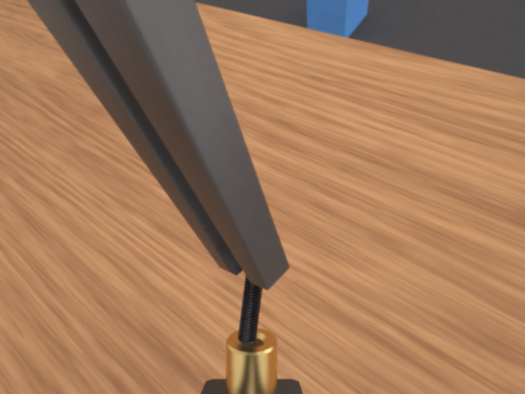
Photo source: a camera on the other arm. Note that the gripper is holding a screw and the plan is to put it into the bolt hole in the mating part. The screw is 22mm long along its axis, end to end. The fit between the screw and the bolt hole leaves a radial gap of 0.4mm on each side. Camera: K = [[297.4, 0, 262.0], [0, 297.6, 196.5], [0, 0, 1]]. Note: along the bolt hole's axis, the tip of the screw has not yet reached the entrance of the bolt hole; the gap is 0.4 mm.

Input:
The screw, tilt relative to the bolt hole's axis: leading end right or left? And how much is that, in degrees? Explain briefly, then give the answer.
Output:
Leading end at [246, 339]
10 mm back along its center line: [252, 292]
If it were straight, that would be at [247, 291]
The difference has a component of 5.5 px right
At about 4.84 px/mm, that's 5.5 / 4.84 = 1.1 mm
Its tail end leans asin(1.1 / 10) = 6° that way, so its leading end points left
=> 6° left

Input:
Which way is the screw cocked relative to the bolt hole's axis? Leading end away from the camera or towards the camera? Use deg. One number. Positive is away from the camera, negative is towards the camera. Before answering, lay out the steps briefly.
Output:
Leading end at [246, 339]
10 mm back along its center line: [252, 292]
If it were straight, that would be at [247, 291]
The difference has a component of 0.7 px towards the camera
At about 1.75 px/mm, that's 0.7 / 1.75 = 0.4 mm
Its tail end leans asin(0.4 / 10) = 2° that way, so its leading end points away from the camera
=> 2

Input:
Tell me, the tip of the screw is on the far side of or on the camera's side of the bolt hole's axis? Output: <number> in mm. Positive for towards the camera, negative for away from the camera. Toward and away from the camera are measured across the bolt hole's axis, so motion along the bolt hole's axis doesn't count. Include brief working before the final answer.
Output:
Leading end at [246, 339], bolt hole at [251, 339]
Gap along the axis ≈ 0.4 mm
Pushed straight in, it lands at [246, 340]
Its miss has a component of 1.7 px towards the camera
Scale that way ≈ 2.48 px/mm
Offset = 1.7 / 2.48 = 0.7 mm
=> 0.7
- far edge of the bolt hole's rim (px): [251, 333]
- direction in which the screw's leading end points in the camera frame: [-0.12, 0.99, 0.08]
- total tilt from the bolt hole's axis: 7°
